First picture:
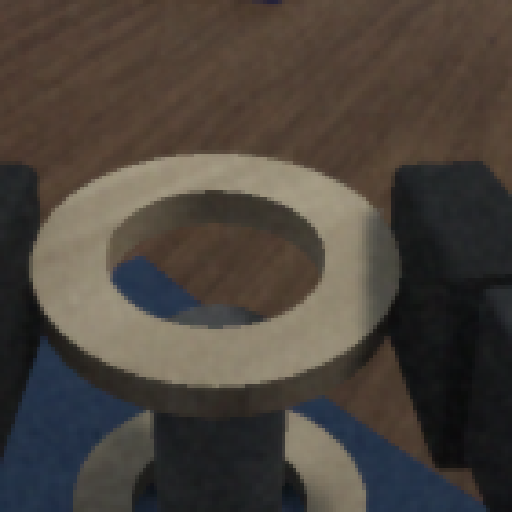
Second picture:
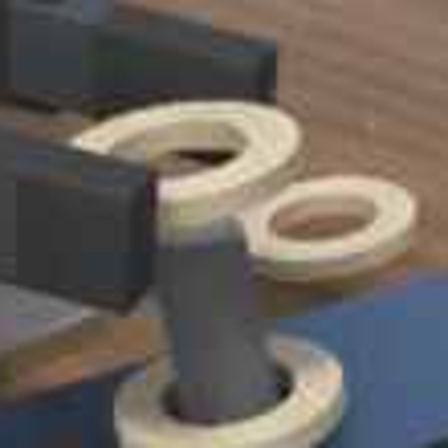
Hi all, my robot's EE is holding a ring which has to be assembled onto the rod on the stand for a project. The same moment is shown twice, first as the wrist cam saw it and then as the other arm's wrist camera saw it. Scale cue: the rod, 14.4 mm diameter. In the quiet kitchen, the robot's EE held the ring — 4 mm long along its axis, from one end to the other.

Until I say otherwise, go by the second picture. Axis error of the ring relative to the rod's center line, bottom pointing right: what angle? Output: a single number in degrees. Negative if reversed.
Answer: 0
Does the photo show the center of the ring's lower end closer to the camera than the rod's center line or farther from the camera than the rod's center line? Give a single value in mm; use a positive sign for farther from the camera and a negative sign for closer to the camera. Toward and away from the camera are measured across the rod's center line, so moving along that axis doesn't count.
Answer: 0.3
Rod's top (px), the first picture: [218, 343]
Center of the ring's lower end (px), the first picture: [215, 287]
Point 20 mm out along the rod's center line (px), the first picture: [218, 186]
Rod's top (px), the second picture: [192, 227]
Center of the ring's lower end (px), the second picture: [182, 177]
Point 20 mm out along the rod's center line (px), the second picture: [164, 98]
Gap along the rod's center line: 7.7 mm
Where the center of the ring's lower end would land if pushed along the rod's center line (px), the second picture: [193, 226]
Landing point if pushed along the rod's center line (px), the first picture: [215, 343]
